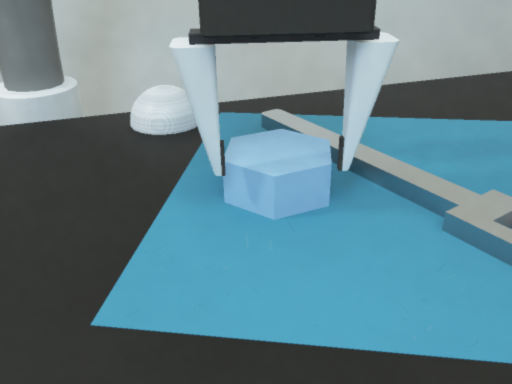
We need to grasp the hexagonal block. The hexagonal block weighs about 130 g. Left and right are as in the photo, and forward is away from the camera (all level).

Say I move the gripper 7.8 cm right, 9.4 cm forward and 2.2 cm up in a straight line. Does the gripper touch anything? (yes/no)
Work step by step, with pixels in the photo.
Path of the gripper's tip: (281, 172) to (375, 93)
Height above the table: 3.0 cm to 5.2 cm
Nothing is in the way.
Answer: no
